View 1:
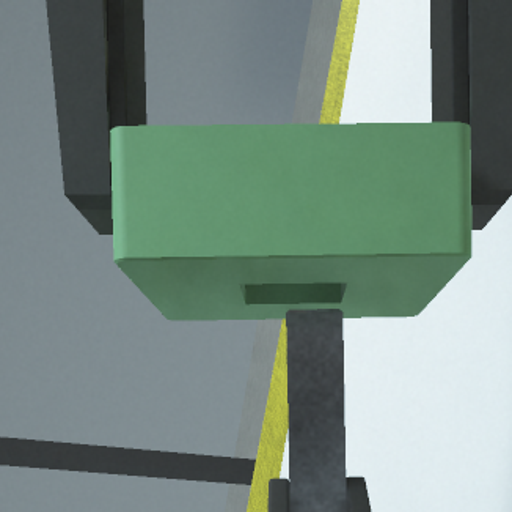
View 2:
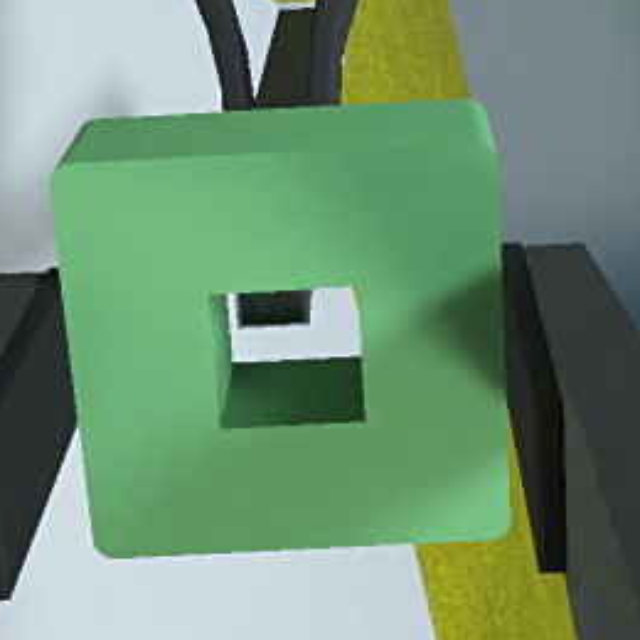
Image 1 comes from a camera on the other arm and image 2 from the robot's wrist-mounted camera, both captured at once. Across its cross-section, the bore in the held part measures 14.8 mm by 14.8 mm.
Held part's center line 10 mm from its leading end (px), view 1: (292, 224)

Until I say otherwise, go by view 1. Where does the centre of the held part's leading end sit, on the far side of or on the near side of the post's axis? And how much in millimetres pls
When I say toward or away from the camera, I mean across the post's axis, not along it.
0.9 mm to the near side

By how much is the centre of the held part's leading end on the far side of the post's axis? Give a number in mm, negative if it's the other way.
-0.9

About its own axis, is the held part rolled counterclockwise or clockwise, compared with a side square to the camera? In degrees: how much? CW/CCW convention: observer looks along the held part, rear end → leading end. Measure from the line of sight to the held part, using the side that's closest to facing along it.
0°
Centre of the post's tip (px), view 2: (270, 296)

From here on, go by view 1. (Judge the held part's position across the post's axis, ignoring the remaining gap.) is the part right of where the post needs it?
no
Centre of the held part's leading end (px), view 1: (293, 294)
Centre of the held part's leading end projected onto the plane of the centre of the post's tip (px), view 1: (293, 312)
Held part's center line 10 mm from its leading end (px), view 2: (290, 335)
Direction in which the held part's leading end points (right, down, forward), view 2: [0.00, -0.28, 0.96]
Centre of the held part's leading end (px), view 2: (294, 297)
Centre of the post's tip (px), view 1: (313, 313)
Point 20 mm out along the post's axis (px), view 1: (310, 175)
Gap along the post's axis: 2.7 mm
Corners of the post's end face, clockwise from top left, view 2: (236, 268), (299, 264), (304, 323), (241, 326)

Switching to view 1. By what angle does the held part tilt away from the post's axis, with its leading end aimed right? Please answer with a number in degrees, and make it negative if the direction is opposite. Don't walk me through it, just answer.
0

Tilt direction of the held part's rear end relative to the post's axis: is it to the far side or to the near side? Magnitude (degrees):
0°
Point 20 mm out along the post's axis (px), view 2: (258, 375)
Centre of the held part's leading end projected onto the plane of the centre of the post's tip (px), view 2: (295, 288)

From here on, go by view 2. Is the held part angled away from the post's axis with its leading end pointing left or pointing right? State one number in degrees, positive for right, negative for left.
0
